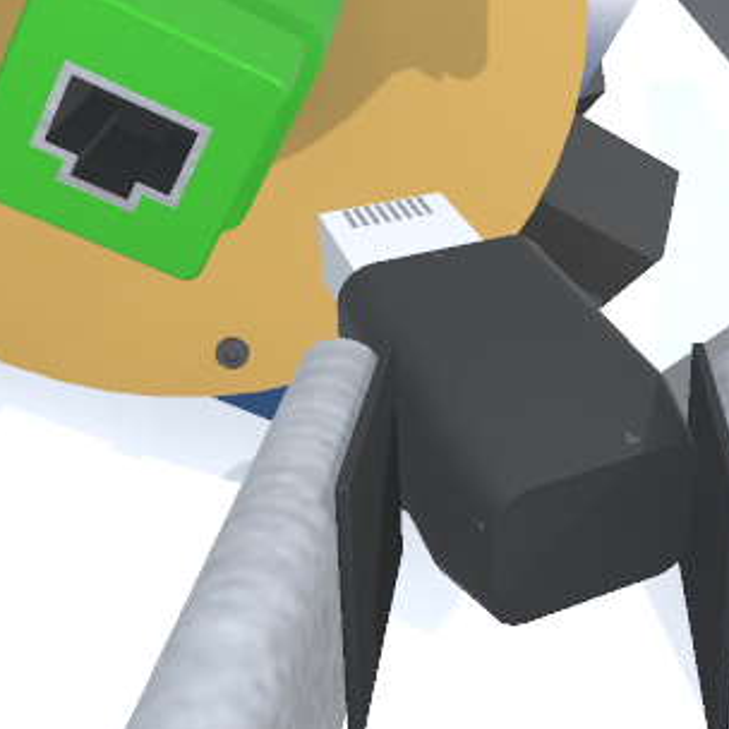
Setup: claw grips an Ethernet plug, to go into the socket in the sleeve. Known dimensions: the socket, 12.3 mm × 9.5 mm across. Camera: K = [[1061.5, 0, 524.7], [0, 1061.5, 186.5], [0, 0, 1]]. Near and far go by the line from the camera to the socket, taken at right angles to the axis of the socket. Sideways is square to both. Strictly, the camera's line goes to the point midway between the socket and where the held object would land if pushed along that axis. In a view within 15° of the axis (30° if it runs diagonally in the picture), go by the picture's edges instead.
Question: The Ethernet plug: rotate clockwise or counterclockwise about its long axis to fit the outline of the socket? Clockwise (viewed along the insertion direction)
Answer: Clockwise

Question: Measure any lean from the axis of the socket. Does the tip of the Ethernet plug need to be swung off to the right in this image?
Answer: Yes.
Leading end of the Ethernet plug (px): (381, 233)
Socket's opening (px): (121, 136)
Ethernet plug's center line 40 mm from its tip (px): (587, 518)
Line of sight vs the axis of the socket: 25.2°
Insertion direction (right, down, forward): [-0.08, -0.38, 0.92]
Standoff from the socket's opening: 6.9 mm
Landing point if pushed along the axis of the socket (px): (384, 203)
